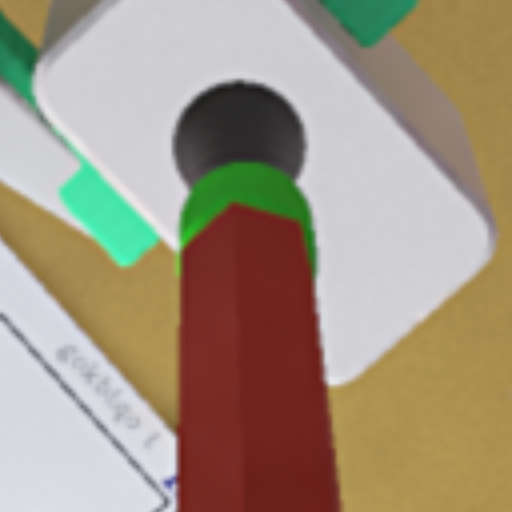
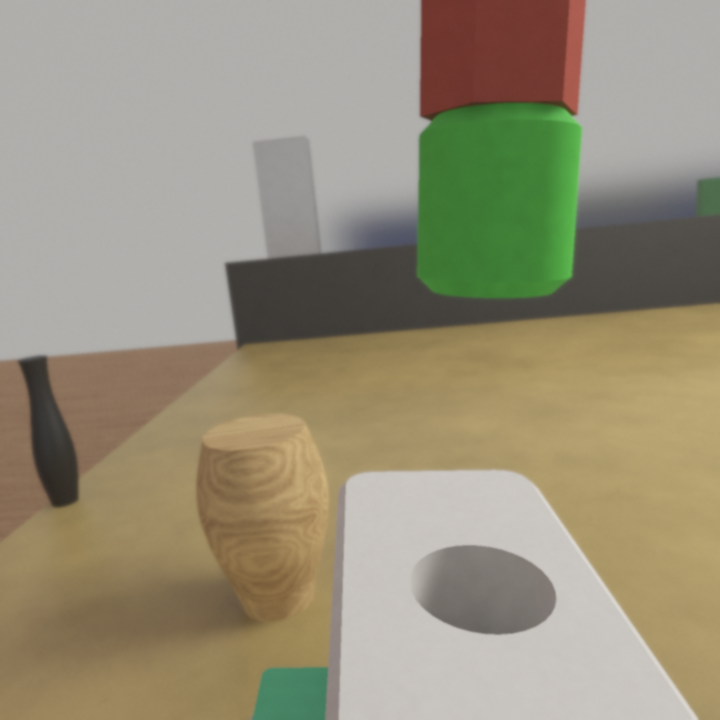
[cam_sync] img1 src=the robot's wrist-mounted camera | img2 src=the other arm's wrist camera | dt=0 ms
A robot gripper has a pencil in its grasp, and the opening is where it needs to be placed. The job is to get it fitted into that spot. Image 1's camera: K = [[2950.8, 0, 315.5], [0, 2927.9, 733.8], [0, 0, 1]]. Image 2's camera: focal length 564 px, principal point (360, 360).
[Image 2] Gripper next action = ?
It's lined up and straight, so push it straight in.
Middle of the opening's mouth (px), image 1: (239, 147)
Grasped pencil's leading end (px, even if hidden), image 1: (246, 224)
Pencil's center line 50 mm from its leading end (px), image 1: (259, 474)
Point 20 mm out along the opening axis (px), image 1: (243, 218)
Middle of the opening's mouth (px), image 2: (481, 584)
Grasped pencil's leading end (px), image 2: (491, 290)
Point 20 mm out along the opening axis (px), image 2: (493, 314)
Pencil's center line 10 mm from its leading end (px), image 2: (498, 125)
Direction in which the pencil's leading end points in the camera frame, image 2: [0.01, 0.97, 0.23]
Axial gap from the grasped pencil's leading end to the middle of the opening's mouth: 21.6 mm
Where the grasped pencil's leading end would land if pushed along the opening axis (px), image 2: (478, 583)
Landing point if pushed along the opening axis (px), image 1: (242, 146)
